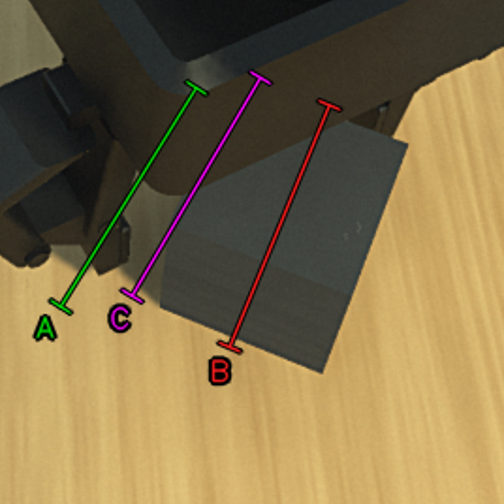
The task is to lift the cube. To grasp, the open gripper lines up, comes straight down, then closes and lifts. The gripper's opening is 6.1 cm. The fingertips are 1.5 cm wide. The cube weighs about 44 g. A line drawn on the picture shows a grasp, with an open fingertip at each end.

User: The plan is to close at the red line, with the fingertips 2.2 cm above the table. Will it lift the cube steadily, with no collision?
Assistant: Yes
